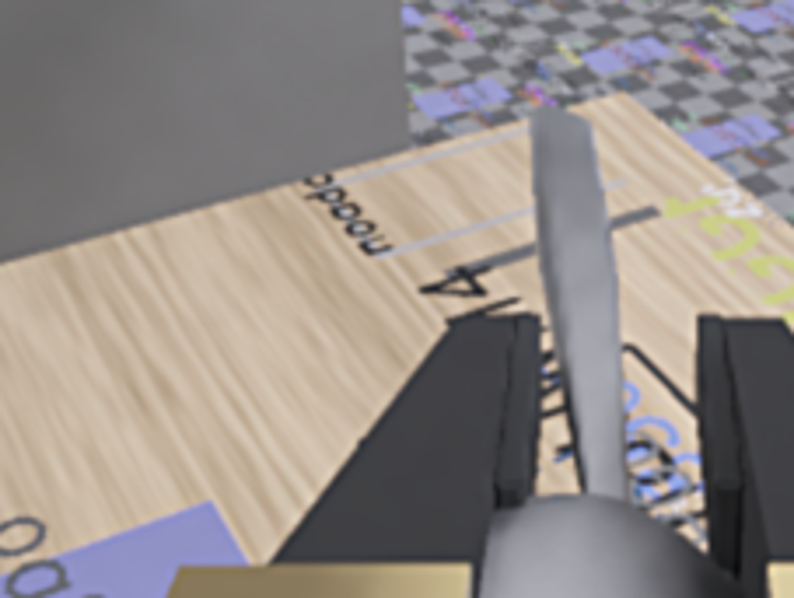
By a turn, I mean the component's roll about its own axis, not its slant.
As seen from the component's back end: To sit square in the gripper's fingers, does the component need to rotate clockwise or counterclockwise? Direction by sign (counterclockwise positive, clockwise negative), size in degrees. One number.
+19

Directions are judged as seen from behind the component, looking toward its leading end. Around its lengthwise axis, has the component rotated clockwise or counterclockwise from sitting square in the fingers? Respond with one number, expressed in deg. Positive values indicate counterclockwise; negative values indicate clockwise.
-19

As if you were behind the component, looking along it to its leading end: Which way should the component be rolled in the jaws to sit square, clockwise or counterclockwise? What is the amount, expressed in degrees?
19° counterclockwise
